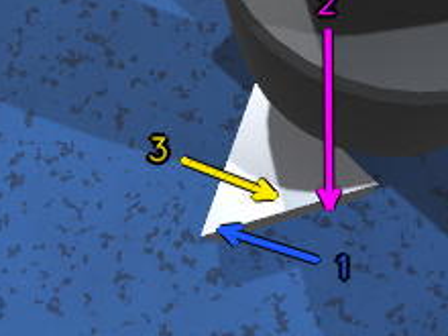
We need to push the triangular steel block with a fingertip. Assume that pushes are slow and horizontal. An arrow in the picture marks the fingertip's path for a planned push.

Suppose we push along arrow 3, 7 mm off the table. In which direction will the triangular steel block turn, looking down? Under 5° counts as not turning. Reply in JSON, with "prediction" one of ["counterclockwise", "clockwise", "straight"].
{"prediction": "counterclockwise"}
